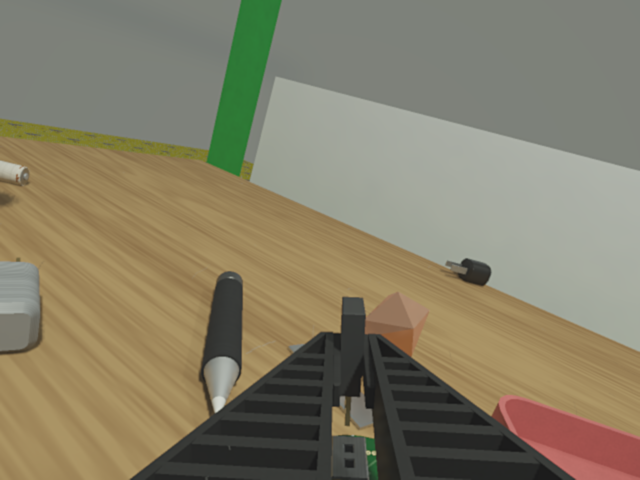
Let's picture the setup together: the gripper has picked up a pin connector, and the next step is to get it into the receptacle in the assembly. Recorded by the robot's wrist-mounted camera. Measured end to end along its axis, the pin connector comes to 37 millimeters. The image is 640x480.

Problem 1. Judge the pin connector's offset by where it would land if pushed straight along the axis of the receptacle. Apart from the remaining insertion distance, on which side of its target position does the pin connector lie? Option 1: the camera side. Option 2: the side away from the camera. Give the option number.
2
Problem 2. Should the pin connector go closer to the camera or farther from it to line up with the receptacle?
Closer
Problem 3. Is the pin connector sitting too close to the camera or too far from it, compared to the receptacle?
Too far
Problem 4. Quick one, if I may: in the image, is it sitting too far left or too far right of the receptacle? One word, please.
left
